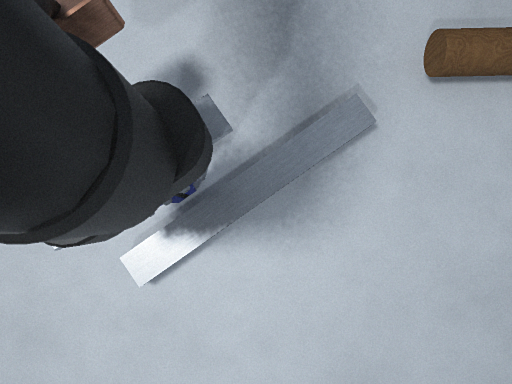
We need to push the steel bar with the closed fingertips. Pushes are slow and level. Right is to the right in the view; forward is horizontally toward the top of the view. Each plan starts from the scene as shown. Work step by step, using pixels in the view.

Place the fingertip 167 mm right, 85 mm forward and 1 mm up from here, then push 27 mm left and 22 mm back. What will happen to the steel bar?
Center of mass: (250, 189)
Path: (372, 91) to (341, 115)
The line of the push goes through the center of mass.
That leaves almost no lever to turn it.
Answer: It slides along with almost no turn.

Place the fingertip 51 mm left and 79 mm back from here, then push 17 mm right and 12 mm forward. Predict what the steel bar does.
Center of mass: (250, 189)
Path: (120, 280) to (140, 266)
The line of the push goes through the center of mass.
That leaves almost no lever to turn it.
Answer: It slides along with almost no turn.
